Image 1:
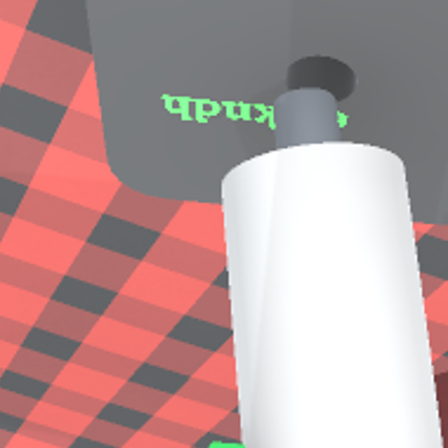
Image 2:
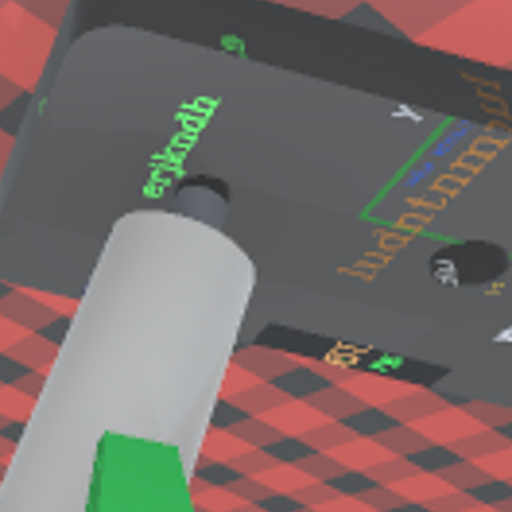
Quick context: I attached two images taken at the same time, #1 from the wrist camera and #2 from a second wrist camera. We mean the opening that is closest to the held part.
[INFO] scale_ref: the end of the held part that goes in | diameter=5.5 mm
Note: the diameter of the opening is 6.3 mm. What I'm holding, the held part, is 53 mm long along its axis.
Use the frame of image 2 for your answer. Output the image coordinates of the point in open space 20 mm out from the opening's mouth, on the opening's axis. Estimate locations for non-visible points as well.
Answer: (206, 355)
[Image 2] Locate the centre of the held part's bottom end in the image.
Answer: (202, 200)
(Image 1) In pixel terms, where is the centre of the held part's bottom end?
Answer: (303, 101)
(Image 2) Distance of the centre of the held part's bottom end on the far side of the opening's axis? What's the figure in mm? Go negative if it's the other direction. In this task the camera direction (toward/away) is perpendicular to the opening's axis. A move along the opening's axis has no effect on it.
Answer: -1.4
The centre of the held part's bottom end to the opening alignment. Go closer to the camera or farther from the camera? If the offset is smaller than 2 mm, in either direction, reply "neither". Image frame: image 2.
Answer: neither
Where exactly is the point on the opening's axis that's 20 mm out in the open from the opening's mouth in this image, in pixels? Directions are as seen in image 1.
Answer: (299, 276)
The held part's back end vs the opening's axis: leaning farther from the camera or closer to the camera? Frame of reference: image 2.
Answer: farther
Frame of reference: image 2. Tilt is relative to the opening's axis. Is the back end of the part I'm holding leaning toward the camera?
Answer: No.
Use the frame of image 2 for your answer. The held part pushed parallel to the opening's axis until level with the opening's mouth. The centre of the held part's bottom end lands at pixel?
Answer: (202, 185)
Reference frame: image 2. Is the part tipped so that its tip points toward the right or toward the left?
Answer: Its tip points toward the right.
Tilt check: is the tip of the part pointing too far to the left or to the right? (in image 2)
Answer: right
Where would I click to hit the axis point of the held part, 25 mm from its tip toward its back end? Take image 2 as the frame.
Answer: (122, 411)
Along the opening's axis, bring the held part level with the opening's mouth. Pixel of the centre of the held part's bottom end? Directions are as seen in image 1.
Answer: (306, 83)
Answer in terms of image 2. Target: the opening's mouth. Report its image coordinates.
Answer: (202, 193)
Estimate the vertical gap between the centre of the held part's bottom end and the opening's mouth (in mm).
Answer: 2.1 mm
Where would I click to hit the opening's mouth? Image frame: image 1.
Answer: (320, 80)
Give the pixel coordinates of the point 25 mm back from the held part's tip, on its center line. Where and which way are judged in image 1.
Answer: (336, 388)
